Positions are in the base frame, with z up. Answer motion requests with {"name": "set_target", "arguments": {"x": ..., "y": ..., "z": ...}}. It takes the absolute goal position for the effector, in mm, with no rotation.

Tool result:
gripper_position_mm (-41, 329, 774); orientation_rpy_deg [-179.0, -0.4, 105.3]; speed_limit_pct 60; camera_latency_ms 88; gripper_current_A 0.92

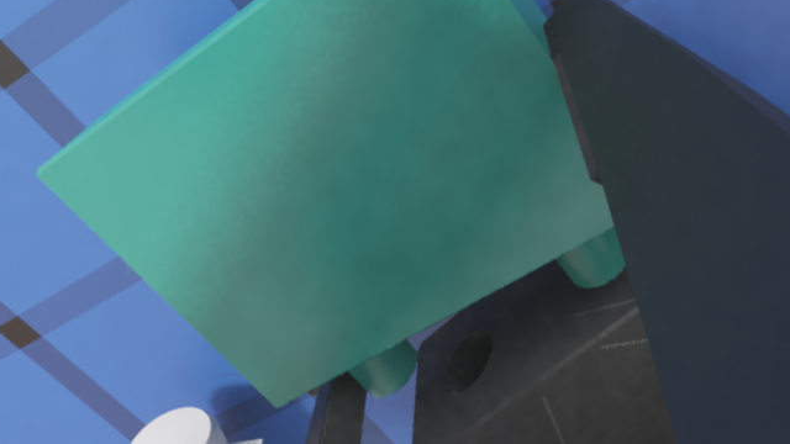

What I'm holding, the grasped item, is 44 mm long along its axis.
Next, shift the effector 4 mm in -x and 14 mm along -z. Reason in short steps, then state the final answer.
Now at (-41, 329, 774)
Move by (-4, 0, -14)
x: -41 - 4 = -45
y: 329 + 0 = 329
z: 774 - 14 = 760
Answer: {"name": "set_target", "arguments": {"x": -45, "y": 329, "z": 760}}
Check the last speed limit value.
60%
